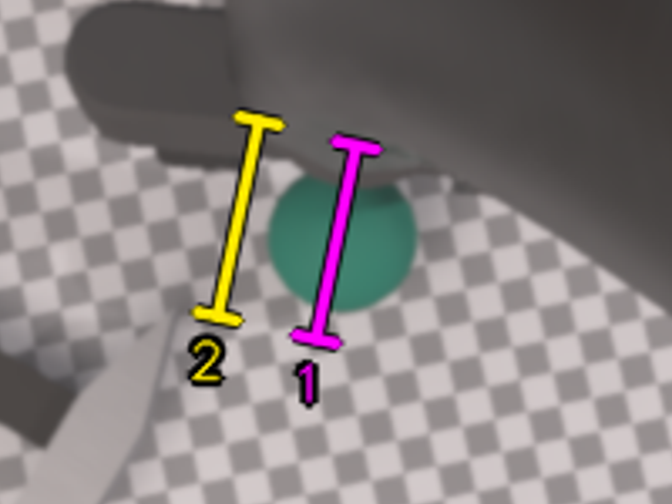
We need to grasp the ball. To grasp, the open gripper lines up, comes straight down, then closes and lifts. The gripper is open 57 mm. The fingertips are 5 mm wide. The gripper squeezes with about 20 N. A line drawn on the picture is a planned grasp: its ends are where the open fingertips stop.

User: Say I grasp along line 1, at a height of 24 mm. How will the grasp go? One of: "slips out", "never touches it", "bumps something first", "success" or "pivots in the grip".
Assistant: success
